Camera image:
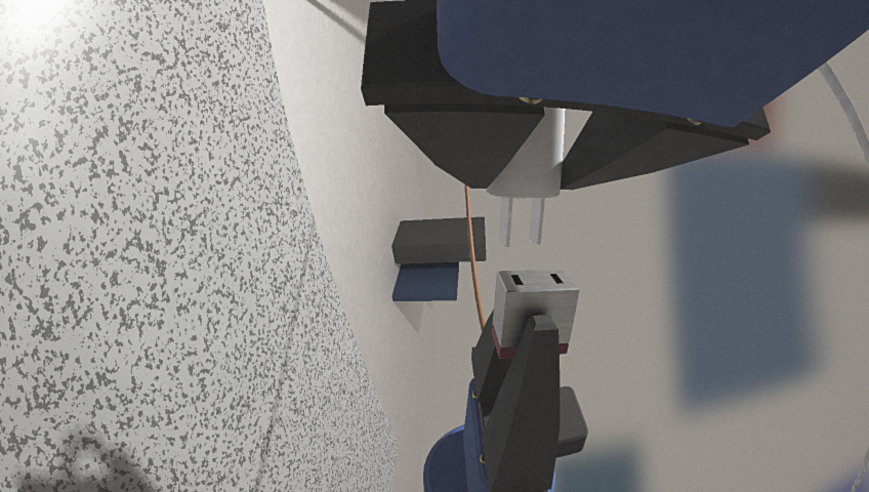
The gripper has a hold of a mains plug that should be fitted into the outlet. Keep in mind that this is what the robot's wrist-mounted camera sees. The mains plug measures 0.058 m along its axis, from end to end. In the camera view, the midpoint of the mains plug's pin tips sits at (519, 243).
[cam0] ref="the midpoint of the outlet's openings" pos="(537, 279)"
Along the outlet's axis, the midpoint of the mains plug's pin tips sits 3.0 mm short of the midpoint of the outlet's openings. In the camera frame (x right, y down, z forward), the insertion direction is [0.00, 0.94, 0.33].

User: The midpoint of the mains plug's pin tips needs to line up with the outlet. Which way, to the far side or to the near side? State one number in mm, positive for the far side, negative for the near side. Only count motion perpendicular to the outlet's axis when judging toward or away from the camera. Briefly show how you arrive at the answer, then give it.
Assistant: Leading end at (519, 243), outlet at (537, 279)
Gap along the axis ≈ 3.0 mm
Pushed straight in, it lands at (518, 251)
Its miss has a component of 26.0 px to the far side
Scale that way ≈ 1.11 px/mm
Offset = 26.0 / 1.11 = 23.4 mm
Final answer: -23.4
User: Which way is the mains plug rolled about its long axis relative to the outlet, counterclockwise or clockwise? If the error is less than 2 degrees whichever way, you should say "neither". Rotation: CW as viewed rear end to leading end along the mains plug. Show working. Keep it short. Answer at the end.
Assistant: Across its leading end, its midline runs from (501, 244) to (536, 242)
Matched to the outlet, that would run from (500, 243) to (538, 243)
So it's rolled about 13° counterclockwise
Final answer: Counterclockwise
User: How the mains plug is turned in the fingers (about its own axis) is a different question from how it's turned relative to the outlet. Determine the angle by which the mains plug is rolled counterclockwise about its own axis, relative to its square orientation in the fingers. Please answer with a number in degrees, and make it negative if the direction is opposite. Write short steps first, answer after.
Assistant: Across its leading end, its midline runs from (501, 244) to (536, 242)
Square in the fingers, that would run from (500, 243) to (538, 243)
So it's rolled about 13° counterclockwise
Final answer: 13
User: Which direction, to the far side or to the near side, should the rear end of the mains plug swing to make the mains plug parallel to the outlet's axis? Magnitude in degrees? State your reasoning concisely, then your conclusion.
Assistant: If it were straight, the mains plug would be seen about 71° from end-on
It's seen about 72° from end-on
Its rear end leans 72 - 71 = 1° to the far side, so its leading end points to the near side
Final answer: 1 degree to the near side
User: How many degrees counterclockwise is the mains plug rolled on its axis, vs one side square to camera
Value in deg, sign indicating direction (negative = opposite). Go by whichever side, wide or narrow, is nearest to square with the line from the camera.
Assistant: 29
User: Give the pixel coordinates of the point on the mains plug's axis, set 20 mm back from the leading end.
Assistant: (523, 188)
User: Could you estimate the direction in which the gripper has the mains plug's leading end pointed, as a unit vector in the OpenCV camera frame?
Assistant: [-0.01, 0.95, 0.32]
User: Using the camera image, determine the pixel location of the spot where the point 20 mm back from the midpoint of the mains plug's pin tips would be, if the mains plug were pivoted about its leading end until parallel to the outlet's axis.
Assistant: (523, 188)
